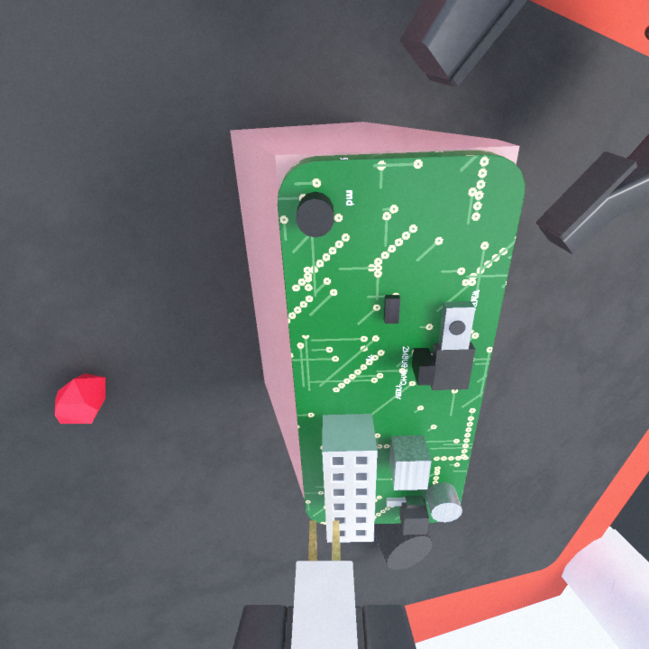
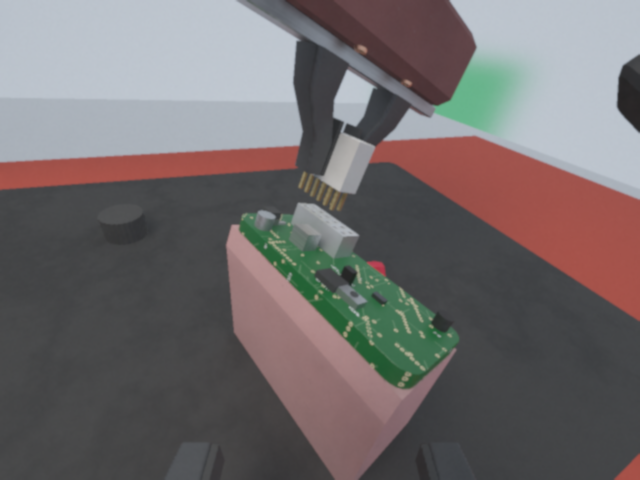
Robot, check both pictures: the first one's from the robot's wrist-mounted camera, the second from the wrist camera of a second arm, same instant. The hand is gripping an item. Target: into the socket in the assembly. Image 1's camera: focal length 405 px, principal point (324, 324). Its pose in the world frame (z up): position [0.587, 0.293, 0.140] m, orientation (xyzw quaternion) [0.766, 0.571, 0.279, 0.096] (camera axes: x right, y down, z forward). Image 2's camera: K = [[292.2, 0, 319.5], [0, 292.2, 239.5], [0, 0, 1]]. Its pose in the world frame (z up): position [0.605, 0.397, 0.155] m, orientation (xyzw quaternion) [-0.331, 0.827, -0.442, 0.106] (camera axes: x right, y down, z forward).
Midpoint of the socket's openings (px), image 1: (350, 500)
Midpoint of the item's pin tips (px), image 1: (324, 555)
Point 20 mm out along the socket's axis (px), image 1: (355, 594)
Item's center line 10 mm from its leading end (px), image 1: (324, 600)
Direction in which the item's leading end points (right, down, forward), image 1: [0.00, -0.50, 0.87]
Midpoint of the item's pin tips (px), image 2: (318, 198)
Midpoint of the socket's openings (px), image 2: (327, 218)
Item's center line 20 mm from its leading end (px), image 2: (333, 160)
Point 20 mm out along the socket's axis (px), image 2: (344, 178)
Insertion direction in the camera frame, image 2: [-0.35, 0.86, 0.37]
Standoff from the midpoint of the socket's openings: 3.5 mm
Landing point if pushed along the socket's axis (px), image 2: (316, 204)
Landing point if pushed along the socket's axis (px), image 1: (324, 540)
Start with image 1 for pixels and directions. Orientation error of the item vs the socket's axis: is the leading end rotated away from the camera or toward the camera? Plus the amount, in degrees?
0°
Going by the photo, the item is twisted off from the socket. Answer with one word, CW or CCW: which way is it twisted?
CW
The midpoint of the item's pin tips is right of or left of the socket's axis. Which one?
Left
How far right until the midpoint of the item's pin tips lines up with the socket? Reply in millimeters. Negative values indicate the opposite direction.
6.3
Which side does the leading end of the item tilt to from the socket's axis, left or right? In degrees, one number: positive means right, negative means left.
0
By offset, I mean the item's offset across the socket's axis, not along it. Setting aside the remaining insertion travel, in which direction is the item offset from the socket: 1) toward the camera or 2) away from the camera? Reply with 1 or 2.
2
